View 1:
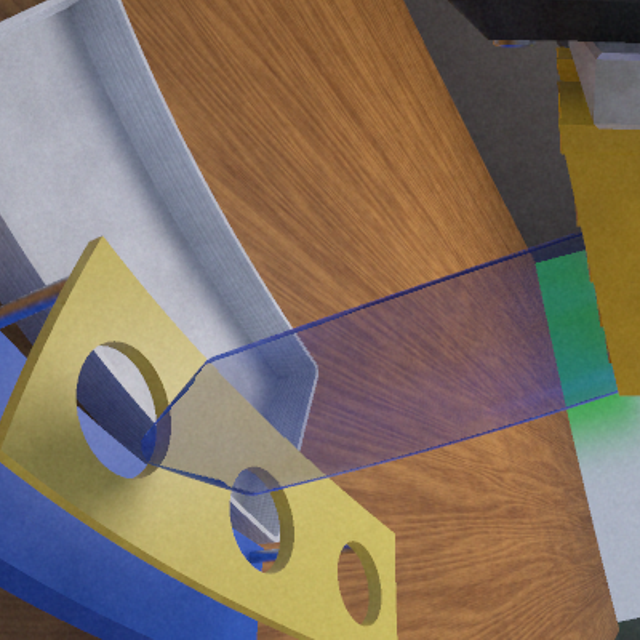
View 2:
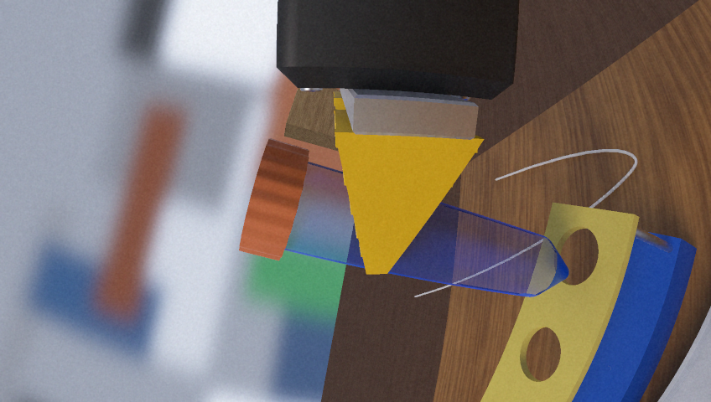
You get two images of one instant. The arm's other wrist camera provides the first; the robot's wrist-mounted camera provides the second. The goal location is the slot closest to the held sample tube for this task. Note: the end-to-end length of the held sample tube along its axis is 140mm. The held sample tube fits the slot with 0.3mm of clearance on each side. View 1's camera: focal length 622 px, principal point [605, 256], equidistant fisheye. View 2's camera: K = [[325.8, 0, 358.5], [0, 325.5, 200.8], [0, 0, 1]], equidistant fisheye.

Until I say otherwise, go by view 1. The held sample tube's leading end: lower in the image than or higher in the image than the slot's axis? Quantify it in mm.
9.0 mm lower
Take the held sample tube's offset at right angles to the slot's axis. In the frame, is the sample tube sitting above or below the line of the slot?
Below
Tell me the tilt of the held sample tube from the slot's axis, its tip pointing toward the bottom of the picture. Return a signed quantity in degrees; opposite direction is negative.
4
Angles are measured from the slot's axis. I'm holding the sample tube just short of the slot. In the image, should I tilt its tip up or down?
Up
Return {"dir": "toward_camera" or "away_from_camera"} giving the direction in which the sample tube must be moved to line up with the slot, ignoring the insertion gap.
{"dir": "toward_camera"}
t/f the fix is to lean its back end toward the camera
true
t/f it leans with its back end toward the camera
false
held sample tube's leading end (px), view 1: [152, 449]
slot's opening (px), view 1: [126, 409]
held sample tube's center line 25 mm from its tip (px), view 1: [239, 424]
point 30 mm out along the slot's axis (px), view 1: [232, 384]
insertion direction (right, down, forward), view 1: [-0.97, 0.26, 0.00]
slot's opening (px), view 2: [575, 255]
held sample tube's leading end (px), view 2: [563, 272]
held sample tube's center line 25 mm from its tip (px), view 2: [532, 265]
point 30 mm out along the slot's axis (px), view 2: [534, 244]
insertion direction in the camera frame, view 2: [0.94, 0.25, 0.22]
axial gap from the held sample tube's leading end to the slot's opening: 0.4 mm
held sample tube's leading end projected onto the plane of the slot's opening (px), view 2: [563, 272]
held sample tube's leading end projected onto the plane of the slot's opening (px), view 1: [151, 449]
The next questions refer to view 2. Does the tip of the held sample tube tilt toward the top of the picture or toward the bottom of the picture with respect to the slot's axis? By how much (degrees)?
1° down
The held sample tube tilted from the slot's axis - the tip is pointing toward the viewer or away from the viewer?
away
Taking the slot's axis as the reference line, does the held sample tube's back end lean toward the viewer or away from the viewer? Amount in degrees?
4° toward
